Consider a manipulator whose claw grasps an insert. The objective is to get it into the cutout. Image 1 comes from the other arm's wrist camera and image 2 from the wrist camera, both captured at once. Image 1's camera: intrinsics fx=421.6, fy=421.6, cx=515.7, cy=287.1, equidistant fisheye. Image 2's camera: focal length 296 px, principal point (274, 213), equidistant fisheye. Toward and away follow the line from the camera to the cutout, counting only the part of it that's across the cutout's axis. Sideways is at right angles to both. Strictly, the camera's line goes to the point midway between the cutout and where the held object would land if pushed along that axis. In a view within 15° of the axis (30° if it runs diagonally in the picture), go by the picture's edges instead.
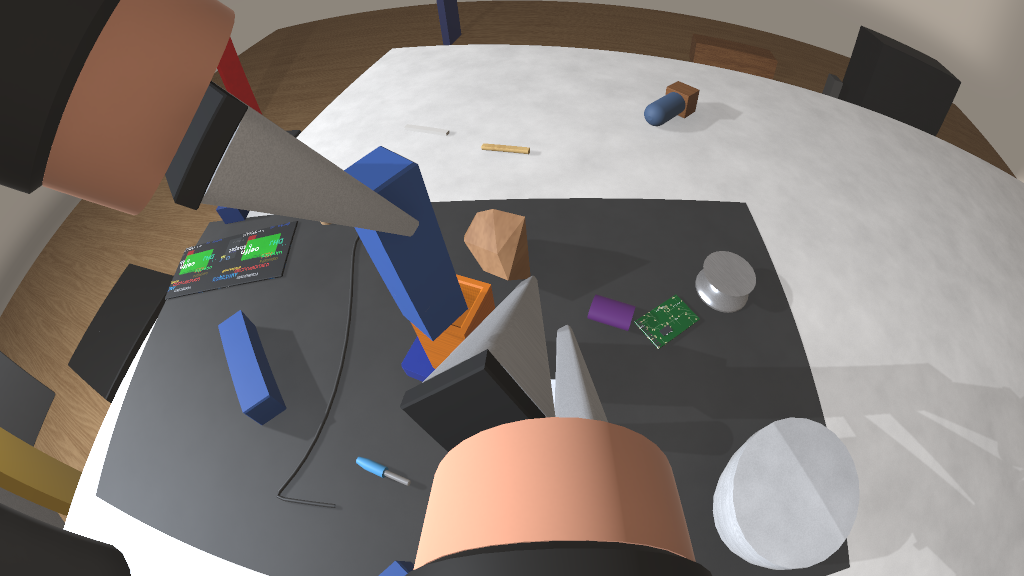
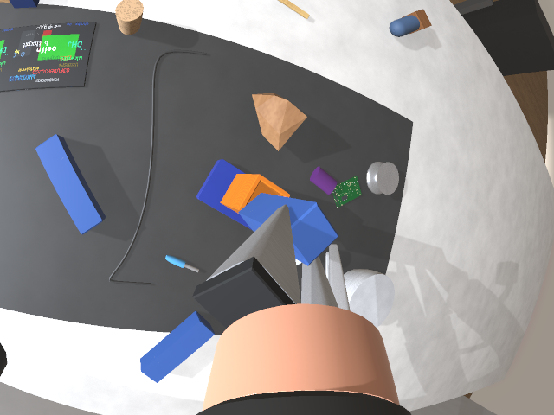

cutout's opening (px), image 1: (449, 299)
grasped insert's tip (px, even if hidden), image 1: (435, 313)
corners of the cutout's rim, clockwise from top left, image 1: (439, 275), (481, 288), (460, 326), (417, 311)
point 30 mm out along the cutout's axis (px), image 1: (438, 264)
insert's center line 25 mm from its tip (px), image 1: (422, 284)
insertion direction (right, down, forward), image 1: [0.06, 0.60, 0.80]
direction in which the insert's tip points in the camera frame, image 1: [0.11, 0.60, 0.79]
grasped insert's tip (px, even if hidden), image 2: (258, 213)
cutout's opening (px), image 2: (265, 202)
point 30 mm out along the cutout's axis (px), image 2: (280, 205)
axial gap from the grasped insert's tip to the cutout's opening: 2.7 mm
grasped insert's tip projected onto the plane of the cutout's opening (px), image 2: (257, 213)
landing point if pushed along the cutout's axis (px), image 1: (436, 316)

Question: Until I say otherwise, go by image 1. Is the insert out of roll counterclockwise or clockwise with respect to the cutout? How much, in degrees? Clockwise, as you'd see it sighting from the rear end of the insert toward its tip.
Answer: 20° clockwise

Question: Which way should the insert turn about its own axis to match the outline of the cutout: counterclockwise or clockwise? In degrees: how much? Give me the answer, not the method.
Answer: 20° counterclockwise

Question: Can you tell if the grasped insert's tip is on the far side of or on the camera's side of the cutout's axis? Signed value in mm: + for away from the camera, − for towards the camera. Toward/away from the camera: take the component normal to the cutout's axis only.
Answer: -7.6

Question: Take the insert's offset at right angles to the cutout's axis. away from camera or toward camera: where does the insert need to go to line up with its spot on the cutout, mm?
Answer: away from camera, 7.6 mm

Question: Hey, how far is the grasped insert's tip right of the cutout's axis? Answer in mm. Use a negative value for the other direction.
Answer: -9.5

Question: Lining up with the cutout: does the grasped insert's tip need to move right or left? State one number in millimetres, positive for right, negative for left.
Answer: 9.5

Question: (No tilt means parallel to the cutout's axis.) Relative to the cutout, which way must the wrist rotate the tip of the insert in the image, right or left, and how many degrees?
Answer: Left, 3 degrees

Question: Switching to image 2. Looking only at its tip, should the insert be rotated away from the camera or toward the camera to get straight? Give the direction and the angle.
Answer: Toward the camera, 3°

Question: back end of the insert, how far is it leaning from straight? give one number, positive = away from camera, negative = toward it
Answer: -3°

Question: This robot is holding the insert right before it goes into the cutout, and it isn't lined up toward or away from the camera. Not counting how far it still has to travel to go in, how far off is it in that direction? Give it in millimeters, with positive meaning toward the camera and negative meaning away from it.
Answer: +4.5 mm

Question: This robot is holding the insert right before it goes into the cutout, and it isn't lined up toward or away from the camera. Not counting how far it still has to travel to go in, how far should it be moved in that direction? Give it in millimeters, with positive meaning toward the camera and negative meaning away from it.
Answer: -4.5 mm
